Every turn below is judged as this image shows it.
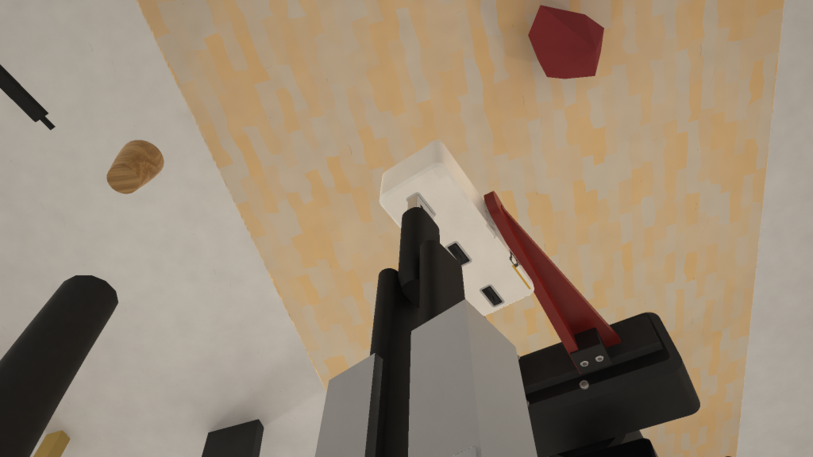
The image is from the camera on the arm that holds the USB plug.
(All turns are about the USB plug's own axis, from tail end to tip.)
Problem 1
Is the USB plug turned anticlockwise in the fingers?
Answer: No
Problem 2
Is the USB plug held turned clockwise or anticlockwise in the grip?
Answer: Clockwise
